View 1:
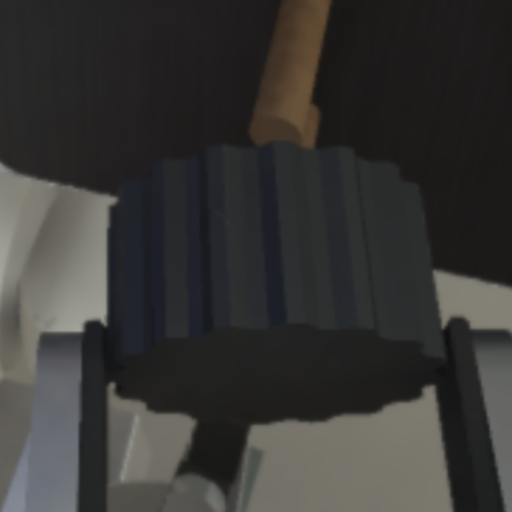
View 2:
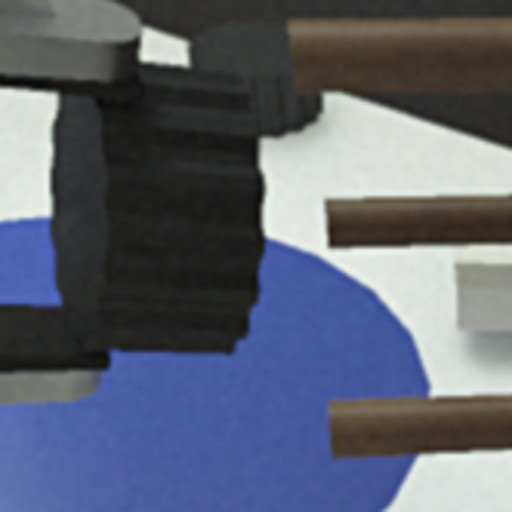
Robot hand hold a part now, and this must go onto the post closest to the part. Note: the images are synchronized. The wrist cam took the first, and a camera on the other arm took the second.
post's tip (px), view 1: [275, 135]
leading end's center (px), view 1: [263, 210]
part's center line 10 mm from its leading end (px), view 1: [271, 318]
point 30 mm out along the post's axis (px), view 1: [213, 406]
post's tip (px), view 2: [326, 223]
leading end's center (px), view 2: [225, 215]
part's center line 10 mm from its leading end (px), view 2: [129, 208]
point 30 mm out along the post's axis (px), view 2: [33, 230]
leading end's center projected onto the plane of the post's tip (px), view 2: [325, 213]
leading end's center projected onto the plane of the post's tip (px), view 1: [282, 128]
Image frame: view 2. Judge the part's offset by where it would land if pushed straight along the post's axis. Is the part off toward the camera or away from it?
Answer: away
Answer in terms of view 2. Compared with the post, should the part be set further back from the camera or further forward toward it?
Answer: Further forward
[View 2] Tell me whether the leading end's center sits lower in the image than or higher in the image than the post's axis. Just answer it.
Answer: higher
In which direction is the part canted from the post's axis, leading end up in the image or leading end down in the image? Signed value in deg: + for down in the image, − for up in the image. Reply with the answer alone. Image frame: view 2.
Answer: 5.1
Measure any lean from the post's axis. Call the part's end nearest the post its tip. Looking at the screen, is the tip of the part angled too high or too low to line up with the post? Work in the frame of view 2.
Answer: Too low
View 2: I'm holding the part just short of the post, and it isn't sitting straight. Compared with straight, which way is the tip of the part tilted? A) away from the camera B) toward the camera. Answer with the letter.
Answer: A
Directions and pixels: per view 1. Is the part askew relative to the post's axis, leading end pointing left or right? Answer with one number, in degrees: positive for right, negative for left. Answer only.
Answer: -15.8
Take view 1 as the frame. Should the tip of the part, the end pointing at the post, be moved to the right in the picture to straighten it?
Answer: Yes
